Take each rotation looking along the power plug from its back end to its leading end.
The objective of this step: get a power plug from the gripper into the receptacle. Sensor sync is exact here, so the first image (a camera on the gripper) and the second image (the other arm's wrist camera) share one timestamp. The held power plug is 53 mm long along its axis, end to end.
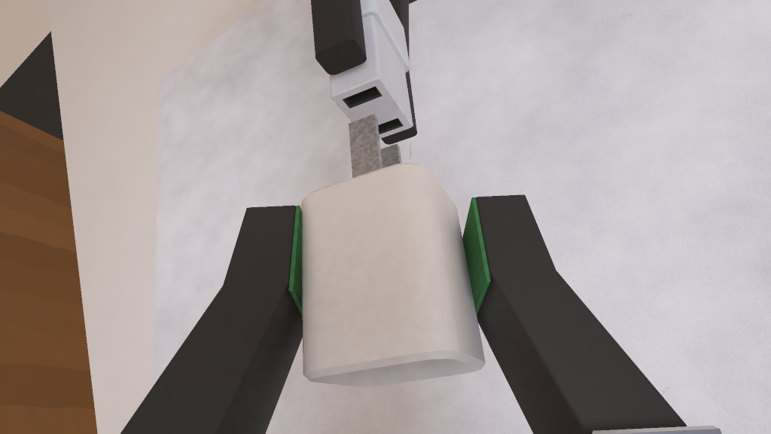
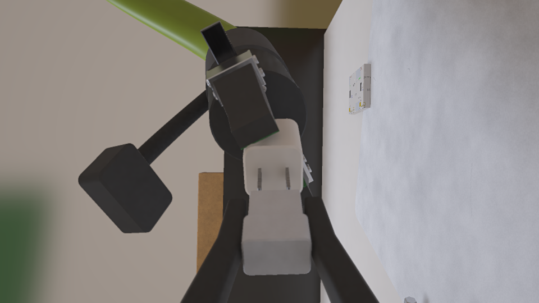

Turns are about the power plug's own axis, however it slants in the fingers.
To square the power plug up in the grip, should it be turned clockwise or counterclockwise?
clockwise

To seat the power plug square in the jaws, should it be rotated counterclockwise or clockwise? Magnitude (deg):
23° clockwise
